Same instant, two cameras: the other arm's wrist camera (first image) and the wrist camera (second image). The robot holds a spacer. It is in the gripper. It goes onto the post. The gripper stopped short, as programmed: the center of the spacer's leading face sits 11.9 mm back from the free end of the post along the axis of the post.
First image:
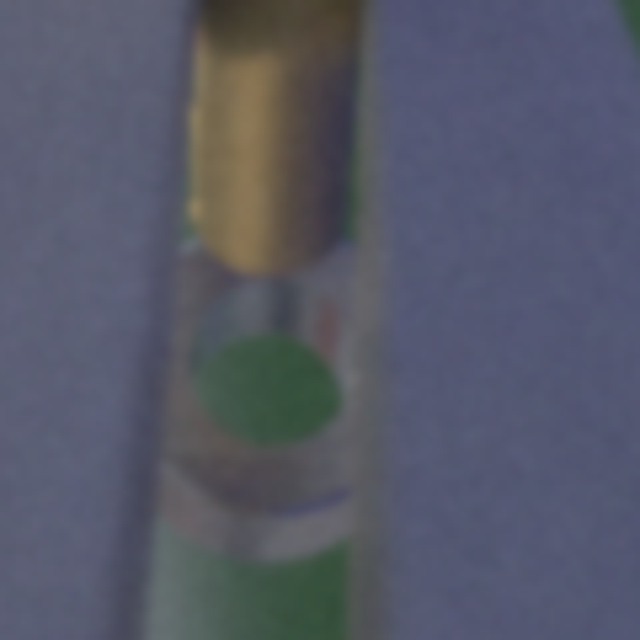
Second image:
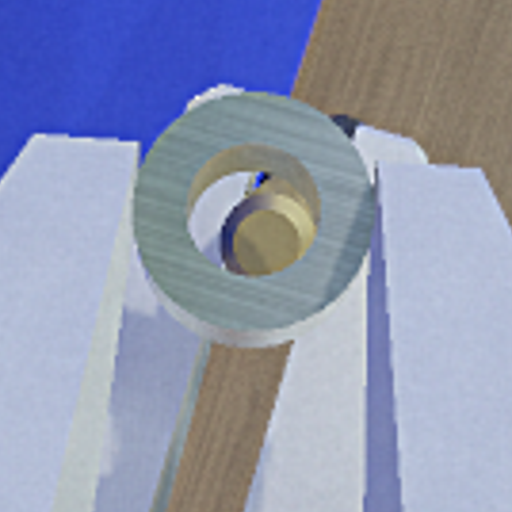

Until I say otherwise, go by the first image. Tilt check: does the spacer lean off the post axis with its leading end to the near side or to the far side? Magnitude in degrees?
near side, 18°
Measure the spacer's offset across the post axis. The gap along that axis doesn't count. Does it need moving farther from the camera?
No.
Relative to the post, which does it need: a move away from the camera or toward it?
toward
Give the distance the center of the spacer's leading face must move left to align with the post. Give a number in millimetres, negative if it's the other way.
0.5
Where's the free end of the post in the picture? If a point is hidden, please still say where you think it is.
[269, 228]
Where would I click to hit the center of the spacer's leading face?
[272, 360]
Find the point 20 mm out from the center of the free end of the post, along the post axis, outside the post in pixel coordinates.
[255, 495]
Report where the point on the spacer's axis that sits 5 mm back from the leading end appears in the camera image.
[268, 395]
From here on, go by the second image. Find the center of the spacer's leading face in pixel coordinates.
[251, 233]
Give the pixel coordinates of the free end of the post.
[266, 244]
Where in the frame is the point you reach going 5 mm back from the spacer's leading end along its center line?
[253, 217]
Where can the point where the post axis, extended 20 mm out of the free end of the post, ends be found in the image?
[237, 280]
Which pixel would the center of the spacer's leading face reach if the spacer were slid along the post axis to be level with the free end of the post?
[267, 216]
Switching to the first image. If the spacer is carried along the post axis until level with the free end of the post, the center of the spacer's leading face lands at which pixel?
[282, 195]
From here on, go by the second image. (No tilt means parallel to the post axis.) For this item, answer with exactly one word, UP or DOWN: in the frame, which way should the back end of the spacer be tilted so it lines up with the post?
DOWN
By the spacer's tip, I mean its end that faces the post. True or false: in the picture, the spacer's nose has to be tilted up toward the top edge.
True
